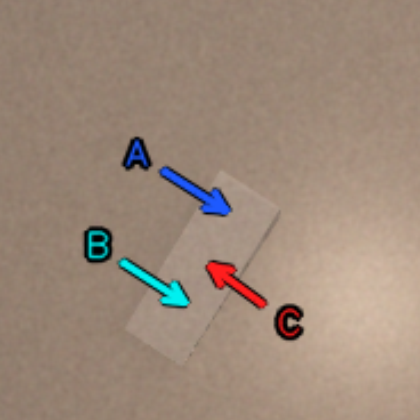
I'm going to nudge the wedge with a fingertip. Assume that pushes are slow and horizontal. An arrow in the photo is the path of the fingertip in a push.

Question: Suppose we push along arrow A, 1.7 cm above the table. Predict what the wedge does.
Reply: It slides, and turns clockwise by about 15° (seen from above).
